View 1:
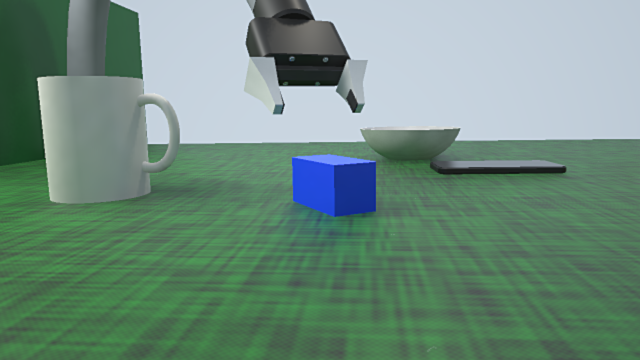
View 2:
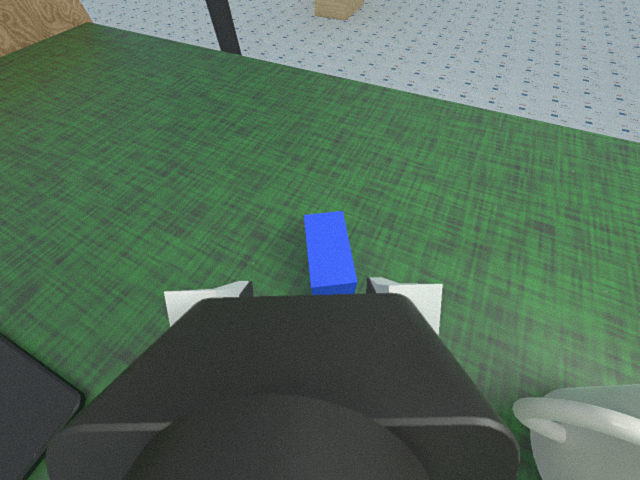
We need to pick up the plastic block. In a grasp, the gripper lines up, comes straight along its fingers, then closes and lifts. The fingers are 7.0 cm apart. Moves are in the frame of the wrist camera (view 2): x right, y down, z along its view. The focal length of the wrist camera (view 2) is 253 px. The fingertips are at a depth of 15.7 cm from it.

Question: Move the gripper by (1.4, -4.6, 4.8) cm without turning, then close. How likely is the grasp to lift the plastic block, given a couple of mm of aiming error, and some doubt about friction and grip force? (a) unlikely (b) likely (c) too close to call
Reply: a

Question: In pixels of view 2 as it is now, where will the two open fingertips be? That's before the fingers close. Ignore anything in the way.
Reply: (285, 222) and (372, 219)

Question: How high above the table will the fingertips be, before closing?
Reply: 6.2 cm
